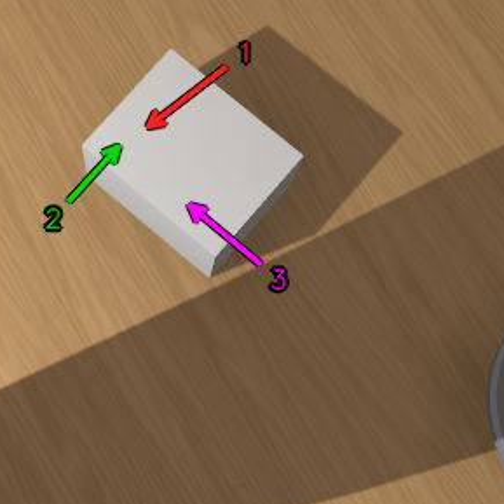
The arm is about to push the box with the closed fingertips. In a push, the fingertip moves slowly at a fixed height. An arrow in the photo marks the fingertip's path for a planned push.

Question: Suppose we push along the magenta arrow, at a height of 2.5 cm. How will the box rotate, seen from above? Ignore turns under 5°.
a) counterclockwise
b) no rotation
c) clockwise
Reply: c
